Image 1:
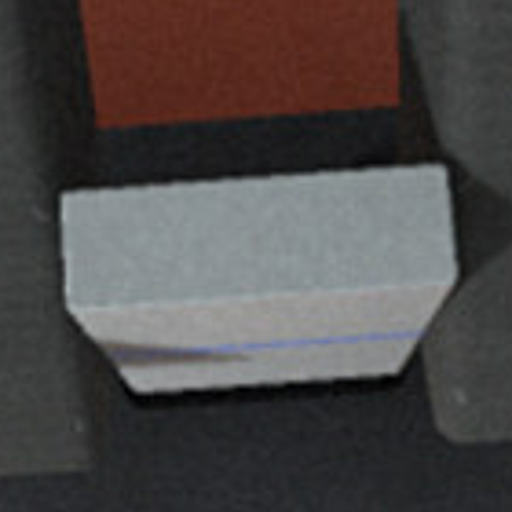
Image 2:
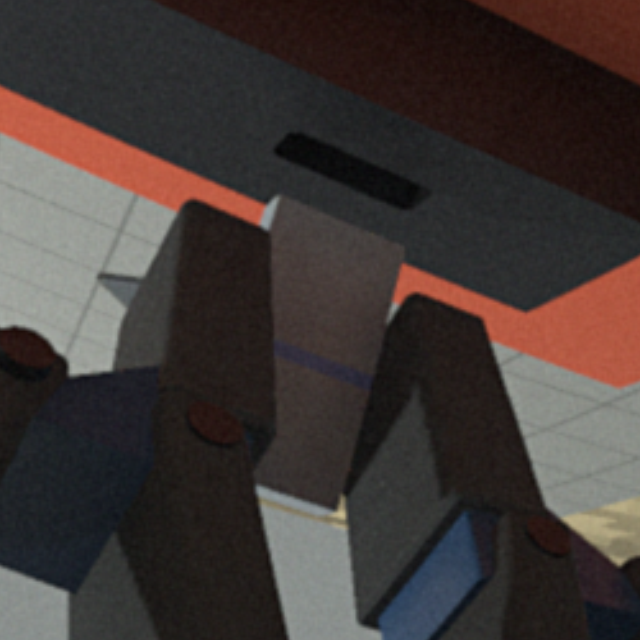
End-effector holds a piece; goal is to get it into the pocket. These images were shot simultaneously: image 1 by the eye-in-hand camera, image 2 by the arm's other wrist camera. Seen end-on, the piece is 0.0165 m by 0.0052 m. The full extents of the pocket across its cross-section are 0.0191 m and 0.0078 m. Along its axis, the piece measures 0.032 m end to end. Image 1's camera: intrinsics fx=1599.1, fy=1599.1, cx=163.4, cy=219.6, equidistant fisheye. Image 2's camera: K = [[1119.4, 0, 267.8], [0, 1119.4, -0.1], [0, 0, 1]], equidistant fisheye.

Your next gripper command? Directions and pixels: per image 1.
It's lined up and straight, so slide it straight in.
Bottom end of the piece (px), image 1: x=264, y=340
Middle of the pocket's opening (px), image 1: x=263, y=343
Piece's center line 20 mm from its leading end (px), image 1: x=261, y=286
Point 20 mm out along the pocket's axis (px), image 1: x=259, y=295
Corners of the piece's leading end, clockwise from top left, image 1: x=129, y=309, x=393, y=289, x=400, y=372, x=134, y=391
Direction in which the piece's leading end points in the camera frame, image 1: [0.07, 0.21, 0.98]
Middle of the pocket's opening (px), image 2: x=352, y=172
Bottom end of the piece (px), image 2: x=335, y=228
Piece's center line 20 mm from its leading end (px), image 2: x=290, y=386
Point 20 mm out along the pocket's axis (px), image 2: x=309, y=324
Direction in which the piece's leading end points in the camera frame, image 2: [0.27, -0.77, 0.58]
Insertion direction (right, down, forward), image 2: [0.27, -0.77, 0.58]
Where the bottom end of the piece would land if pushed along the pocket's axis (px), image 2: x=350, y=175
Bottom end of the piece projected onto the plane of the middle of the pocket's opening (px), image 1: x=265, y=355
